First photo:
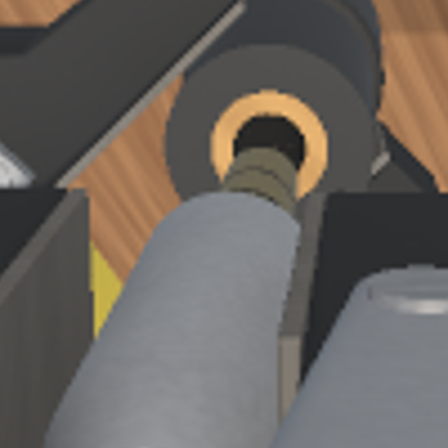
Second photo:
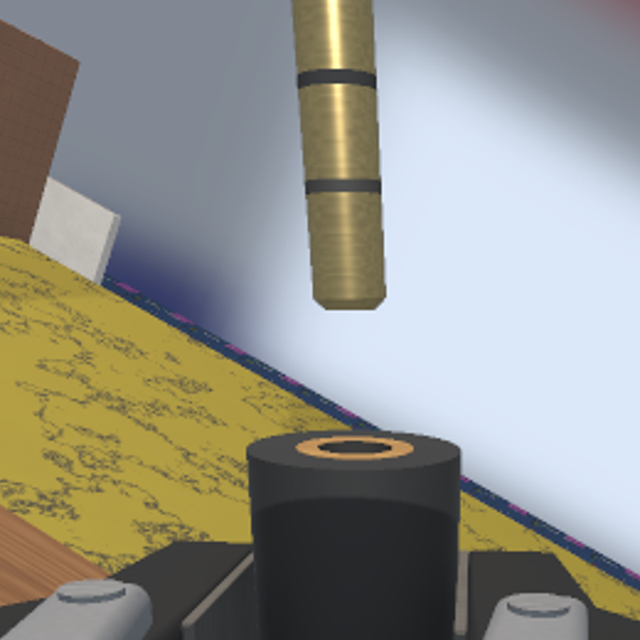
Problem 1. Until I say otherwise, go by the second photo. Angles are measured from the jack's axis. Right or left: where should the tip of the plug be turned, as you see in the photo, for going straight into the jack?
left
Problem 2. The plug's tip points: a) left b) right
b
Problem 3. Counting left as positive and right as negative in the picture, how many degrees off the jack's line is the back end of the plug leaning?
2°
